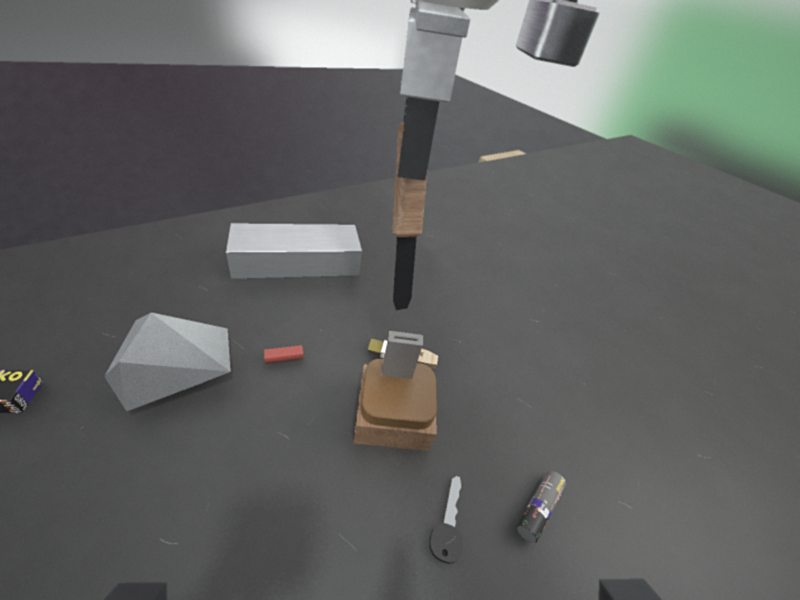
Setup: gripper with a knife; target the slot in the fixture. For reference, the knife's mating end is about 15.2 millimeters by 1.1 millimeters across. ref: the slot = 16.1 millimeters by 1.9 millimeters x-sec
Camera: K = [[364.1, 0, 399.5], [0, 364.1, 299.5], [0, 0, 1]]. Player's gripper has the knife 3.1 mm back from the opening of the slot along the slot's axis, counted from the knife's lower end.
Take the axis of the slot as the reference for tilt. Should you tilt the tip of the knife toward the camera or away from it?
away
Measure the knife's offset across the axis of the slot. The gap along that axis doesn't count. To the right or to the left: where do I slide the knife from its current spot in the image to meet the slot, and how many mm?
To the right, 8 mm
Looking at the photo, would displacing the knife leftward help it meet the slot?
No
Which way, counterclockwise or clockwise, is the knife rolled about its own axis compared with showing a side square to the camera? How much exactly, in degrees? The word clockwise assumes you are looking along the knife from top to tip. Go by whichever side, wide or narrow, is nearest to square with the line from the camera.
Counterclockwise, 32°
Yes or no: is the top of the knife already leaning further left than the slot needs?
yes
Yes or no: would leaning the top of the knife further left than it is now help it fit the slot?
no
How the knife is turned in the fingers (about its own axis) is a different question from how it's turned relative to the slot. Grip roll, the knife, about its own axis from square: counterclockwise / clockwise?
Counterclockwise
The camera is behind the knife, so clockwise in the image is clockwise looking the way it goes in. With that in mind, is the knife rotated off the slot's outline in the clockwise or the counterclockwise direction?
It's rotated off in the counterclockwise direction.
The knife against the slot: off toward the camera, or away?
away
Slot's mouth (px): (405, 338)
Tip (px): (401, 309)
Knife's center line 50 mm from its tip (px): (406, 242)
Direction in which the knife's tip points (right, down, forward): [-0.06, 0.93, 0.37]
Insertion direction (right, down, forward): [-0.16, 0.72, 0.67]
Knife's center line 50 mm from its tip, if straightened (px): (414, 254)
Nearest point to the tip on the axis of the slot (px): (406, 335)
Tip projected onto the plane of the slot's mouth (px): (400, 312)
